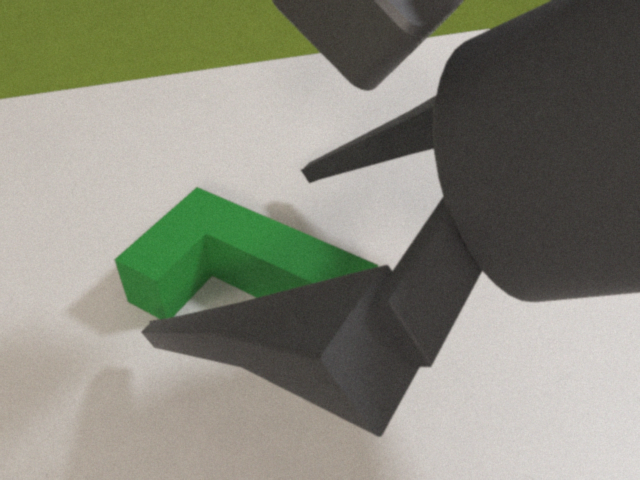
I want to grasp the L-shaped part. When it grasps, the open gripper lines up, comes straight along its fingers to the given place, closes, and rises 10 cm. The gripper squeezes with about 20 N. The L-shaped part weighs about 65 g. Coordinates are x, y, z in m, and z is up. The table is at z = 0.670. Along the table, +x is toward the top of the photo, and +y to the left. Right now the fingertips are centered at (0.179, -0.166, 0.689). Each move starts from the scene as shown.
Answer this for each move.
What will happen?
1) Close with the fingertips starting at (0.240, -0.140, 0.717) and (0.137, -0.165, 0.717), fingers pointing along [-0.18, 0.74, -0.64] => The fingers miss it, and close on air.
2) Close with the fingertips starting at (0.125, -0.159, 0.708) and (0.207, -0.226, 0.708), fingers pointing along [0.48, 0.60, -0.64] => The fingers miss it, and close on air.
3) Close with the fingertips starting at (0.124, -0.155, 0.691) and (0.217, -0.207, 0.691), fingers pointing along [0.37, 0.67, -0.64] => It's held firmly, and lifts cleanly.
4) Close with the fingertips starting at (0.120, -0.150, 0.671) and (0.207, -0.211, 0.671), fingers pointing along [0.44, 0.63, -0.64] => A finger hits the table on the way in.
